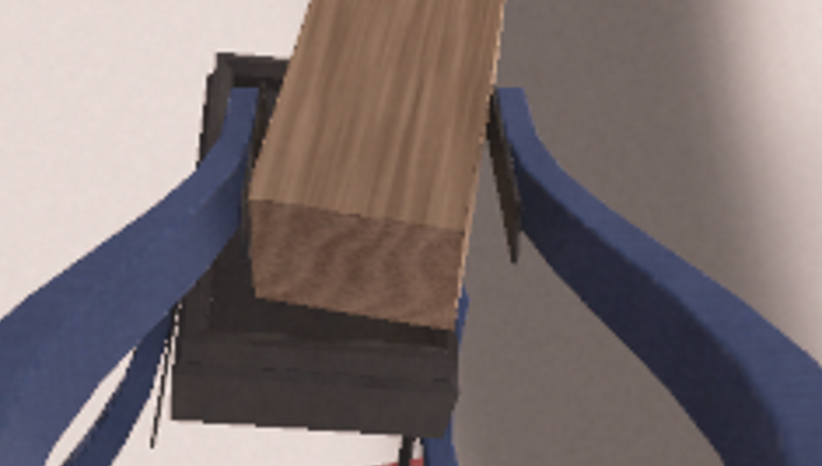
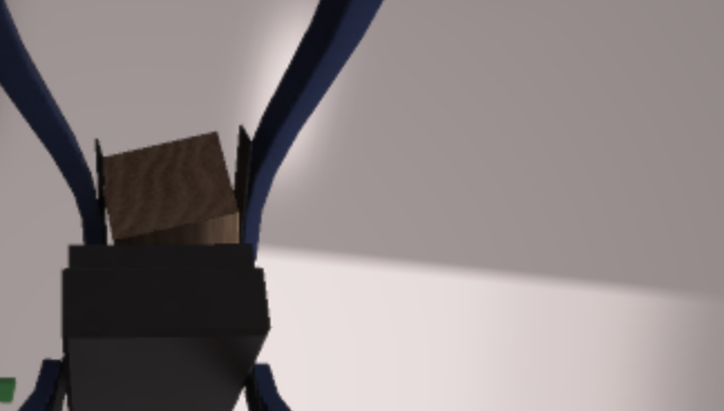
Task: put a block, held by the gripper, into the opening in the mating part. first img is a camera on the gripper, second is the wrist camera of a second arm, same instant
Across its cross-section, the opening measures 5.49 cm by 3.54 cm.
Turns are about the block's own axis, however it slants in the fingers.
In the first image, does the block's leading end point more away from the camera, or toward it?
away

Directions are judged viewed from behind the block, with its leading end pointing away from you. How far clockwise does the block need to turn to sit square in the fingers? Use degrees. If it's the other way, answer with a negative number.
-11
